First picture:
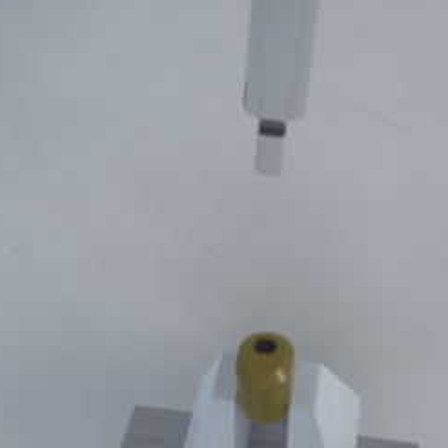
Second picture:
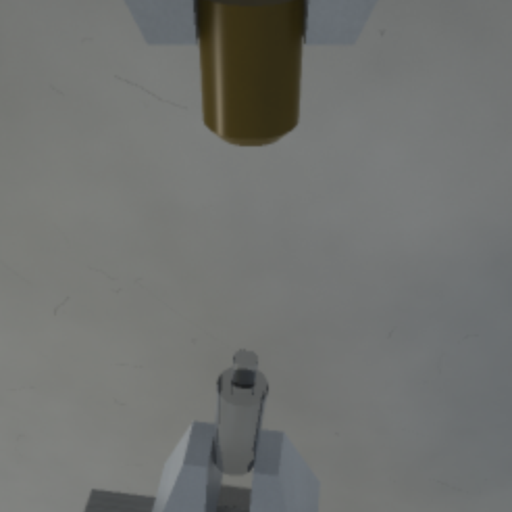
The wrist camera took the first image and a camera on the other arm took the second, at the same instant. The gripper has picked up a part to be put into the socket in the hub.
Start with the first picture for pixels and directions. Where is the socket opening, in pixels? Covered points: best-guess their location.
x=265, y=346

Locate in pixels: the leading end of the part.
x=268, y=171

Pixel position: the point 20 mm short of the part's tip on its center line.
x=277, y=79

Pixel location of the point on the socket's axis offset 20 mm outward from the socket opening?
x=263, y=300

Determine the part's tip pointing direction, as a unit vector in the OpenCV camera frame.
[-0.11, 0.86, 0.50]

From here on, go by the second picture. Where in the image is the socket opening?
x=252, y=121

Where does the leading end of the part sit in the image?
x=245, y=358

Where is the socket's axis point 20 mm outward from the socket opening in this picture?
x=252, y=223

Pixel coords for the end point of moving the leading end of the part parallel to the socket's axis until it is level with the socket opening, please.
x=244, y=109

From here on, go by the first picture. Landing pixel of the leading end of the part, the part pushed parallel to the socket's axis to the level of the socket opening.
x=272, y=334

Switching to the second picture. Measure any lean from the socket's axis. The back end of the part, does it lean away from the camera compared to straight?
Yes

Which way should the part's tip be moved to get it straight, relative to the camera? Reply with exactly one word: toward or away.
away

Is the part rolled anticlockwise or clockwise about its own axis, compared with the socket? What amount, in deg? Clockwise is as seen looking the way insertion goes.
4° anticlockwise

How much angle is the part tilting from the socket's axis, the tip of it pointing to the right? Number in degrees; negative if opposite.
+4

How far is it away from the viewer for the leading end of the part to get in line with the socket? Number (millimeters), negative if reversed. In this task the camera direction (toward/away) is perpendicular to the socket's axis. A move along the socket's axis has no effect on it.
-4.3

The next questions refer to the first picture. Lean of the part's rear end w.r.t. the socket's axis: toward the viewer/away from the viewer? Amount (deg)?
15° away

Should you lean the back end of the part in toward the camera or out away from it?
toward

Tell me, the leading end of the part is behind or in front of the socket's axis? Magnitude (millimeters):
3.9 mm behind
